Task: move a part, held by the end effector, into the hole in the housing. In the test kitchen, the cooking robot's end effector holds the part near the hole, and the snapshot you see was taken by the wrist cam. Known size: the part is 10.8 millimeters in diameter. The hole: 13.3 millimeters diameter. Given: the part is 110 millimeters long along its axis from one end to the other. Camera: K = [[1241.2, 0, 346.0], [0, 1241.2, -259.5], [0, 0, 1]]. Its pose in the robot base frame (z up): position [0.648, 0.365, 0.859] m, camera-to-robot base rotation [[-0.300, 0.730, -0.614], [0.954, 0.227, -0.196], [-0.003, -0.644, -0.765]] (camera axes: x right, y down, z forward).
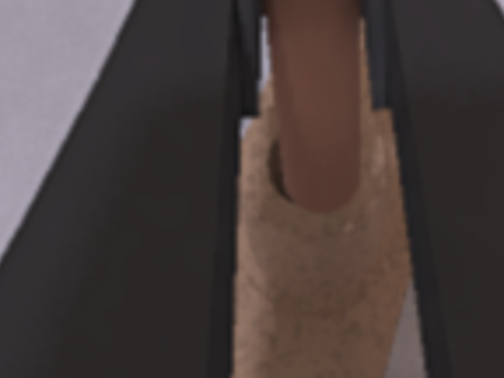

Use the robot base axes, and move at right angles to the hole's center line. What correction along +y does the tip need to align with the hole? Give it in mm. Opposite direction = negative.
-4
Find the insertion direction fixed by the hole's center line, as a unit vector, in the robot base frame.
[0.00, 0.00, -1.00]
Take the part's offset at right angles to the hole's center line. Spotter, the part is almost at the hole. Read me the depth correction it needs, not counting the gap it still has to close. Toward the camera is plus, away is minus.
-6 mm
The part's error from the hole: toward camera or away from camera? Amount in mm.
Toward camera, 6 mm.
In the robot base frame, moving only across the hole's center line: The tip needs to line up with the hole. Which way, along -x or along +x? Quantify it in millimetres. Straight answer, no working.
-x, 5 mm
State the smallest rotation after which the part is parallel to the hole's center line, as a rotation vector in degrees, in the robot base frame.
[0, 0, 0]
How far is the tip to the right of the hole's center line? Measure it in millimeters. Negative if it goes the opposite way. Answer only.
1
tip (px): (322,174)
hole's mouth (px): (311,162)
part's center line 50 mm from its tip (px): (311,1)
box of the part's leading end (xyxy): [283, 137, 360, 213]
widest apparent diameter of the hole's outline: 89 px
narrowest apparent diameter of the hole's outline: 86 px
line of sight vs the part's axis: 21 degrees
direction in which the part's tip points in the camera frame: [0.01, 0.64, 0.77]
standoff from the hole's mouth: 10 mm
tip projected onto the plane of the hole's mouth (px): (323,201)
